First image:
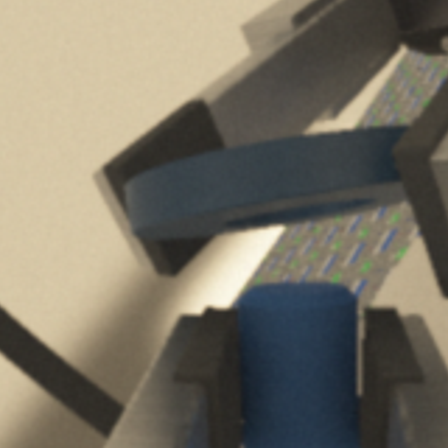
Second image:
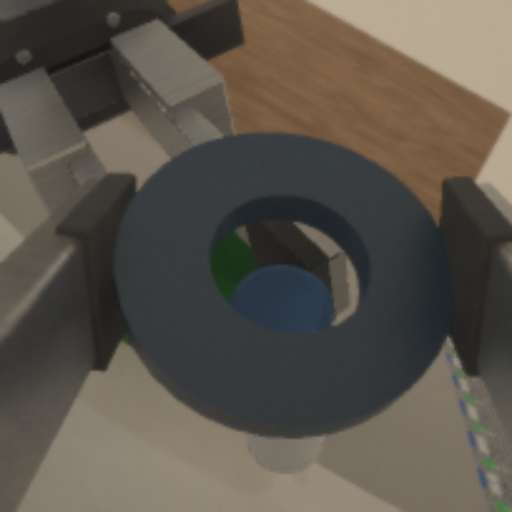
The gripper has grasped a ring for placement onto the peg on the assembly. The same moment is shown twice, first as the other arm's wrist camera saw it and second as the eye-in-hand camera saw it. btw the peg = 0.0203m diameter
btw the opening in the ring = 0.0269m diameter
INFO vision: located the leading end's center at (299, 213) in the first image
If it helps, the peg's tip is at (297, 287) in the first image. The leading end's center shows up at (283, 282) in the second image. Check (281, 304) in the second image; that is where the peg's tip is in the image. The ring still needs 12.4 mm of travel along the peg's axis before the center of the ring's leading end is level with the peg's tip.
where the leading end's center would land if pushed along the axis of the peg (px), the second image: (284, 312)
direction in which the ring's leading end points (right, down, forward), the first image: [0.16, 0.95, -0.26]

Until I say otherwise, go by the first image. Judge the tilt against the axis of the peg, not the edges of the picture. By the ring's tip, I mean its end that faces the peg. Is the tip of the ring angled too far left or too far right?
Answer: Too far right
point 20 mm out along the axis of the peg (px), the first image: (294, 168)
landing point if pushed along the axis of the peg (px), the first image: (301, 285)

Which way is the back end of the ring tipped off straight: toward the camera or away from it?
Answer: The back end is tipped away from the camera.
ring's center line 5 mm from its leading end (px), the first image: (294, 184)

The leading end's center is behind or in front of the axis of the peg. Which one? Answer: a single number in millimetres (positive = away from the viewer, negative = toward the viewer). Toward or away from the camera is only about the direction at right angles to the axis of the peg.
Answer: 1.8
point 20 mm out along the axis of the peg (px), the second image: (279, 251)
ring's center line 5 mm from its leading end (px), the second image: (288, 268)

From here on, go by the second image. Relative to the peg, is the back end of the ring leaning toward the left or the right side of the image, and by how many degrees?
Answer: Toward the right side, 10.1 degrees

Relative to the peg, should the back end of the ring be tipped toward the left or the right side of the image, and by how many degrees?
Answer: Toward the left side, 10.1 degrees

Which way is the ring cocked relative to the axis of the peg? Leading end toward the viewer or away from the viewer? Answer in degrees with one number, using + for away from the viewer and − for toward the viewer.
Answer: 0.4
